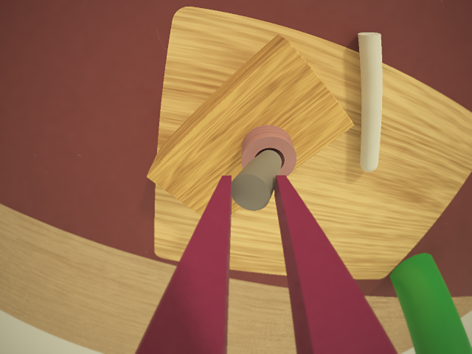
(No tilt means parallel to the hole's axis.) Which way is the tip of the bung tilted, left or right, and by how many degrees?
Right, 18.3 degrees
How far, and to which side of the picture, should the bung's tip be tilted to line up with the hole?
18.3° to the left
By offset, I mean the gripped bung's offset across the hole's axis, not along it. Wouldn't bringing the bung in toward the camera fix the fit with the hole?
No
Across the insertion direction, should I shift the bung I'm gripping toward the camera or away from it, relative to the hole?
I should shift it away from the camera.
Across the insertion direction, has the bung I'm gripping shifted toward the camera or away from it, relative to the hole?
It has shifted toward the camera.
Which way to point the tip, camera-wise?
Toward the camera.
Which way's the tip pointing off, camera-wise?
Away from the camera.
